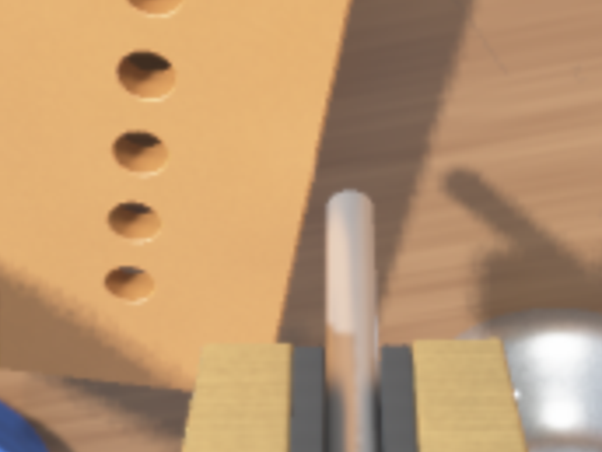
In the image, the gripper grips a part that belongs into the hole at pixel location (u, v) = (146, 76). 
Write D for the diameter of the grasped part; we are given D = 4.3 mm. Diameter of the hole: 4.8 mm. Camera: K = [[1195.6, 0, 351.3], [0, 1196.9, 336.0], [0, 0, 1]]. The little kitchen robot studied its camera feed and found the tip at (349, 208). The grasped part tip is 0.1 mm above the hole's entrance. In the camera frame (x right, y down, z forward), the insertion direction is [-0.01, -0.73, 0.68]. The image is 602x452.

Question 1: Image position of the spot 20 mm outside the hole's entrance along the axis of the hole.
(117, 239)
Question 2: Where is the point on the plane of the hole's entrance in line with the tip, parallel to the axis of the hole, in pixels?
(349, 207)
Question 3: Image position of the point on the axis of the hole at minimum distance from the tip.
(146, 77)
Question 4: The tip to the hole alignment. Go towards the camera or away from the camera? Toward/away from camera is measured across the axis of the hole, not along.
Towards
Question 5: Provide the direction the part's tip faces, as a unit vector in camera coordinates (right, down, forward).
[-0.01, -0.73, 0.68]
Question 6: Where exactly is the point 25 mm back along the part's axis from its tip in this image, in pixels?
(353, 420)
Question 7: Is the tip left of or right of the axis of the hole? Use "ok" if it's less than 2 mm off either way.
Right
